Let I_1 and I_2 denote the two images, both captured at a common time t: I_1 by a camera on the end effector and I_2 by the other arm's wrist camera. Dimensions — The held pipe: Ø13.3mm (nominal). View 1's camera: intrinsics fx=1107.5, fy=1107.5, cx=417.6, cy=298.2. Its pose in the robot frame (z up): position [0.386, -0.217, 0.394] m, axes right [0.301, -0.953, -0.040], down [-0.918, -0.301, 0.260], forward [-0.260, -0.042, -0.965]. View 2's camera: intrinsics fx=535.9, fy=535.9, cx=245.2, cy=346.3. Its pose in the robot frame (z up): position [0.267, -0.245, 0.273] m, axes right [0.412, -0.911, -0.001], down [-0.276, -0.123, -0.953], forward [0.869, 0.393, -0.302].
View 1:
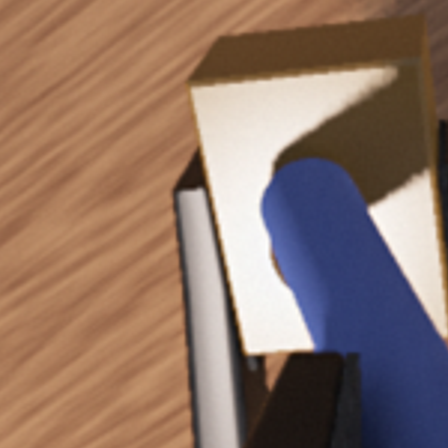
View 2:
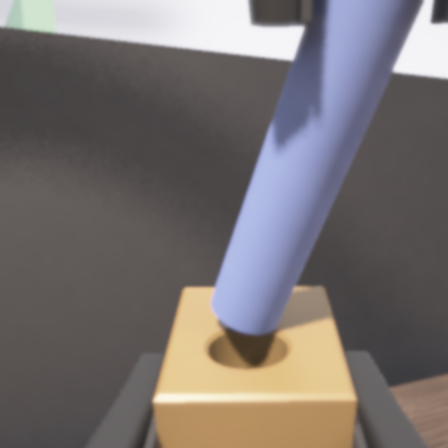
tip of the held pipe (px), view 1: (308, 203)
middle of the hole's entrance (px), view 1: (324, 254)
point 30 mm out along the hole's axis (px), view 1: (297, 366)
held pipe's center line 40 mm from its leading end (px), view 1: (398, 386)
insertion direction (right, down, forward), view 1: [0.03, -0.47, 0.88]
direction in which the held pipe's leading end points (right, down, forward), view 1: [-0.31, -0.55, 0.78]
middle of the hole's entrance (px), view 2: (247, 345)
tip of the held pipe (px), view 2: (244, 310)
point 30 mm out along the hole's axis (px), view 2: (245, 169)
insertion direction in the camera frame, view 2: [0.02, 0.86, 0.50]
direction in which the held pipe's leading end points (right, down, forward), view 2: [-0.31, 0.73, 0.61]
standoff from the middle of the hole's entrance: 2.5 mm
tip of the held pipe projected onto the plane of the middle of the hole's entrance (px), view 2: (245, 322)
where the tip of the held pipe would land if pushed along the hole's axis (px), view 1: (310, 196)
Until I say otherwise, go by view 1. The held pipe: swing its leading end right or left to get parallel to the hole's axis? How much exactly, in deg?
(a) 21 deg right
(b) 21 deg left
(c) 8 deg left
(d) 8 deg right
a
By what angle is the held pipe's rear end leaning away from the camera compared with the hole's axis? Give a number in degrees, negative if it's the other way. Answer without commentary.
+1
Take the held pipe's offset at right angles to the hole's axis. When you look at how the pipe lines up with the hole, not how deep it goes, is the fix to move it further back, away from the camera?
Yes
